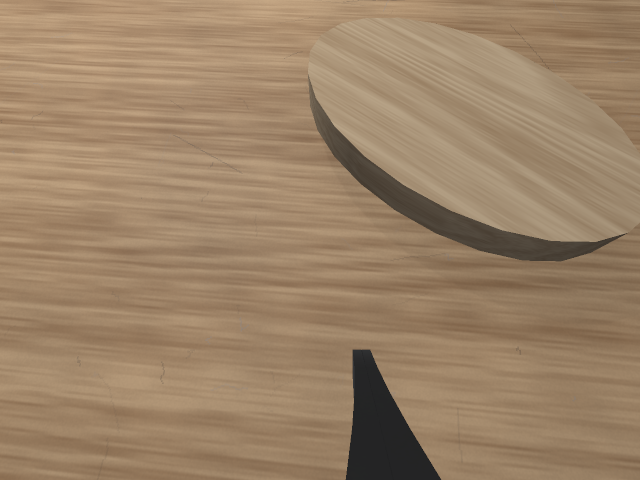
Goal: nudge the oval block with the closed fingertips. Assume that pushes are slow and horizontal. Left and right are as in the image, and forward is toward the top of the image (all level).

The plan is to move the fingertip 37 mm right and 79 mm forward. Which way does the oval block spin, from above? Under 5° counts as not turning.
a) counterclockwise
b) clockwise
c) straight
c

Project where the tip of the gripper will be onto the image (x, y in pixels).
(444, 155)

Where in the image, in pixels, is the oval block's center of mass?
(455, 129)
